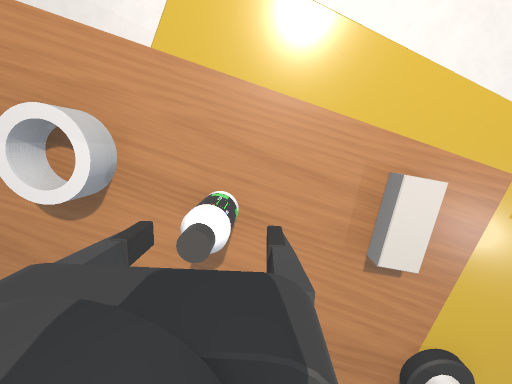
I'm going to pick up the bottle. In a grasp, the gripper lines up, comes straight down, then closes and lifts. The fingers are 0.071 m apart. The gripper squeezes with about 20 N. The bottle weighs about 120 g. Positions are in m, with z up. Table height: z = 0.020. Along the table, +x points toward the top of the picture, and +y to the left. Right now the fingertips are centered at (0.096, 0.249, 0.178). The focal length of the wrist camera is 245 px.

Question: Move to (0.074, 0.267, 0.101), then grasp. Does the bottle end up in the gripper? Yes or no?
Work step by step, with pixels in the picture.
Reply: Open fingertips: (172, 226) and (246, 228)
Their height above the table: 0.081 m
Way in: clear.
The fingers overlap it by 0.040 m from their tips.
Width at the pads: 0.045 m
Once gripped, the pads press on it head-on.
Weight: about 120 g
Center of mass: (211, 220), 0.003 m horizontally from the middle of where it's gripped
The pads can hold that.
Answer: Yes
